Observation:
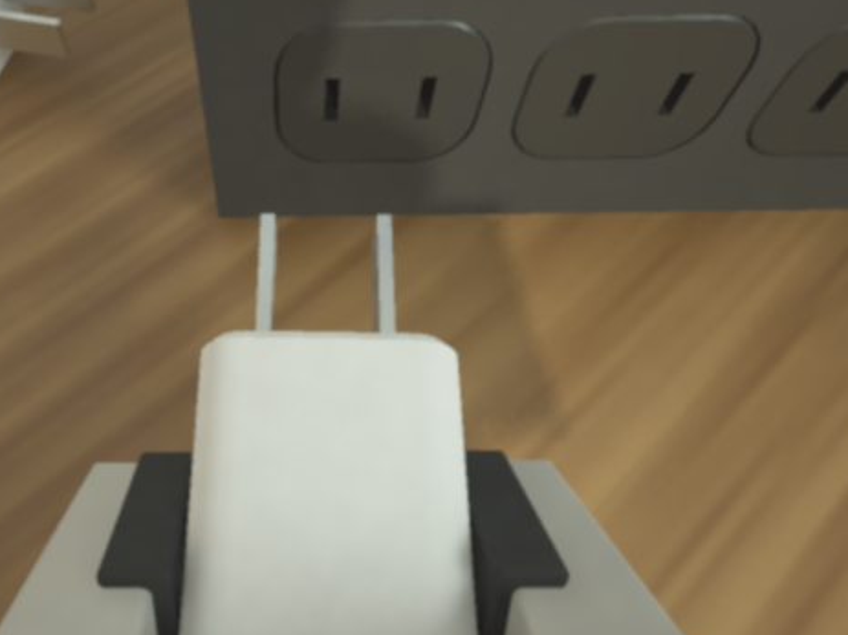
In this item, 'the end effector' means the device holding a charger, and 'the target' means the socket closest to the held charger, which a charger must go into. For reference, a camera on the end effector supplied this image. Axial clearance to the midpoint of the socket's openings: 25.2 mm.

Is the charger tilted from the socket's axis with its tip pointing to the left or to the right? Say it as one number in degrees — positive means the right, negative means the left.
3
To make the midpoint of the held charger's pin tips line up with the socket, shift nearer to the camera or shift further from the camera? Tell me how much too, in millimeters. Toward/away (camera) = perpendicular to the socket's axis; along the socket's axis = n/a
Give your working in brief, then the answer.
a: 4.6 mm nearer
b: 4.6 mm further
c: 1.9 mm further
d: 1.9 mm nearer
Tip at [324, 228], socket at [378, 99]
Gap along the axis ≈ 25.2 mm
Pushed straight in, it lands at [318, 77]
Its miss has a component of 29.2 px nearer to the camera
Scale that way ≈ 6.32 px/mm
Offset = 29.2 / 6.32 = 4.6 mm
So: b
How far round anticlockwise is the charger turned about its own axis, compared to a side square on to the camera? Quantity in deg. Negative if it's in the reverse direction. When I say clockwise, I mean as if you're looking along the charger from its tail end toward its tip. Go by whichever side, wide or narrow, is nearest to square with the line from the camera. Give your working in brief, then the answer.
Across its tip, its midline runs from [262, 227] to [387, 228]
Square to the camera, that would run from [262, 228] to [387, 227]
So it's rolled about 2° clockwise
So: -2
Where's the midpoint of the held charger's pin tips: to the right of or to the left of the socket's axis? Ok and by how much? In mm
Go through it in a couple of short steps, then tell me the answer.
Tip at [324, 228], socket at [378, 99]
Gap along the axis ≈ 25.2 mm
Pushed straight in, it lands at [318, 77]
Its miss has a component of 58.2 px to the left
Scale that way ≈ 7.58 px/mm
Offset = 58.2 / 7.58 = 7.7 mm
So: 7.7 mm left
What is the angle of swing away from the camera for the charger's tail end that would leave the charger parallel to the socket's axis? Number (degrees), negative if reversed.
-6
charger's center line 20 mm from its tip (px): [323, 392]
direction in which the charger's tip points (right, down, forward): [0.03, -0.93, 0.36]
